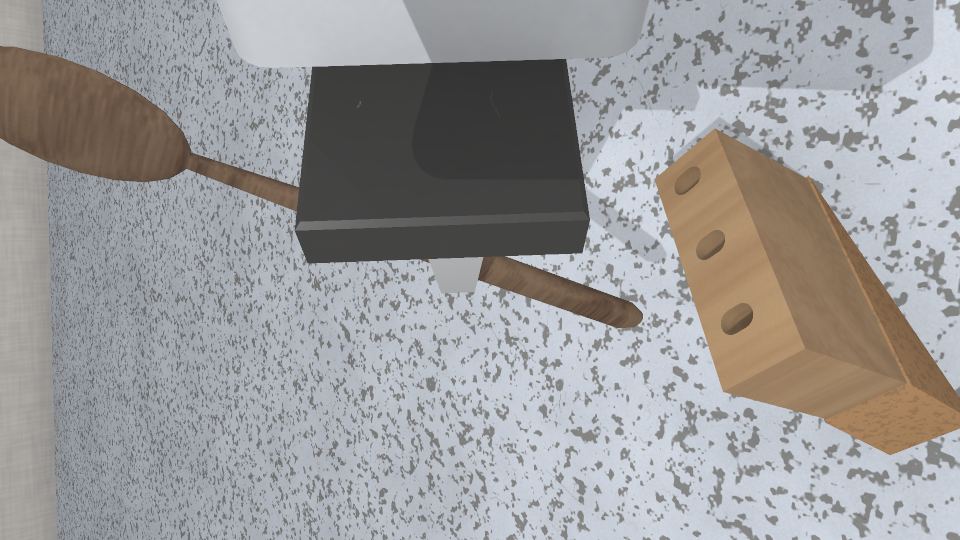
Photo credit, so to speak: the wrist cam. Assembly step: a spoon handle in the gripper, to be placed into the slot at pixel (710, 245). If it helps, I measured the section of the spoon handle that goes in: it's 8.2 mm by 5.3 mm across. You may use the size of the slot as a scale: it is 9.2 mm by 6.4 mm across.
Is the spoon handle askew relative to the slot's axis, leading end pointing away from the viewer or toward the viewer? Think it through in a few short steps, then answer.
Leading end at (636, 319)
50 mm back along its center line: (460, 256)
If it were straight, that would be at (471, 268)
The difference has a component of 17.3 px away from the viewer
At about 2.23 px/mm, that's 17.3 / 2.23 = 7.8 mm
Its rear end leans asin(7.8 / 50) = 9° that way, so its leading end points toward the viewer
Final answer: toward
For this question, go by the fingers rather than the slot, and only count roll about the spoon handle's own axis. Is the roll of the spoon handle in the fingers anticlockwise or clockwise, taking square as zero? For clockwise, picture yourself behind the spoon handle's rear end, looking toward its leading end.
anticlockwise
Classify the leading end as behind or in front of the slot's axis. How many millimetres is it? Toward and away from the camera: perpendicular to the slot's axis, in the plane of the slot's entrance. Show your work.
Leading end at (636, 319), slot at (710, 245)
Gap along the axis ≈ 12.2 mm
Pushed straight in, it lands at (670, 330)
Its miss has a component of 6.6 px away from the viewer
Scale that way ≈ 2.93 px/mm
Offset = 6.6 / 2.93 = 2.3 mm
Final answer: behind, 2.3 mm
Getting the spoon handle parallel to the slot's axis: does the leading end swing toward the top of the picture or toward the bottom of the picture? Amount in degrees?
up, 1°
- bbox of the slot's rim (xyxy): [696, 229, 725, 260]
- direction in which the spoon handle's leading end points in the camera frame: [0.88, 0.31, 0.37]
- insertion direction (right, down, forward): [0.82, 0.26, 0.51]
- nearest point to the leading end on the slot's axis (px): (677, 231)
